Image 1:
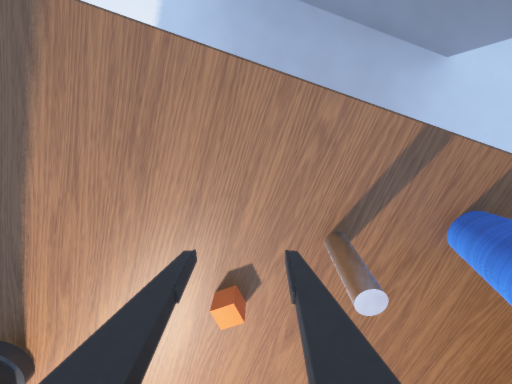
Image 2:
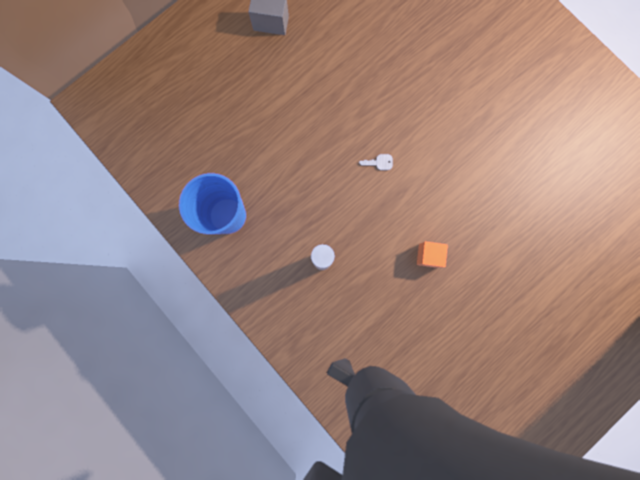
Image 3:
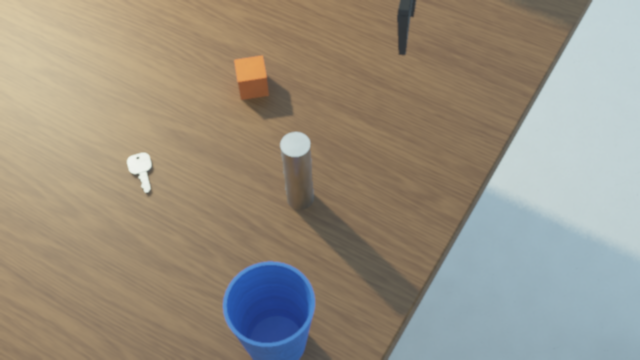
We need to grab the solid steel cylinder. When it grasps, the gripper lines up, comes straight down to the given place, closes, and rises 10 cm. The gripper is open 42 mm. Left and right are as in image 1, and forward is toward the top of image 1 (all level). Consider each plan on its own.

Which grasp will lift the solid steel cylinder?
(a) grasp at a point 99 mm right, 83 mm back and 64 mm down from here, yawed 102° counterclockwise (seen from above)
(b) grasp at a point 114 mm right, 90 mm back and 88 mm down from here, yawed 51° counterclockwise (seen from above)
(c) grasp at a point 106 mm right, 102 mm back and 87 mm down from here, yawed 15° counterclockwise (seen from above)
(a)

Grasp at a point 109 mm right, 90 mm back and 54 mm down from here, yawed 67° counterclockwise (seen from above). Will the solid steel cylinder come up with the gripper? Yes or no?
No

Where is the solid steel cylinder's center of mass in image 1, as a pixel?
(350, 266)
